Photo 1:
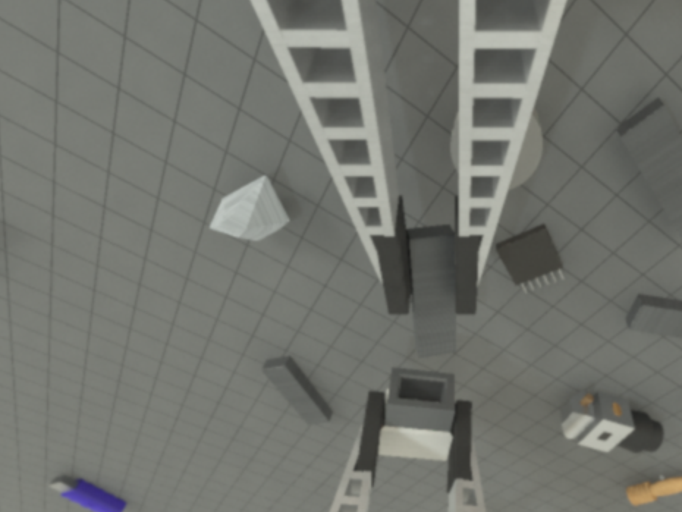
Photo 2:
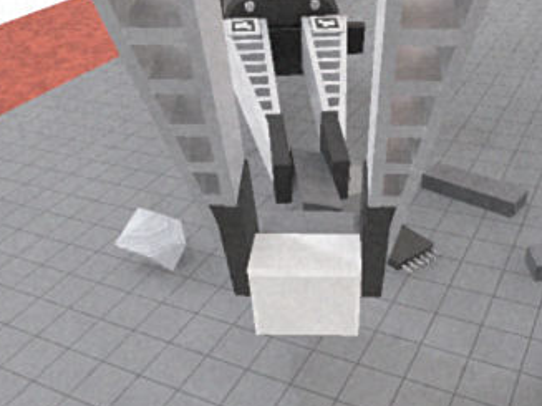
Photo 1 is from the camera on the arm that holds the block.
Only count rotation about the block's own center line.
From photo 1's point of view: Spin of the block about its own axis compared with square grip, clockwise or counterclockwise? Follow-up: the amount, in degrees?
counterclockwise, 14°

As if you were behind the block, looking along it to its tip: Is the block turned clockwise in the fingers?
no
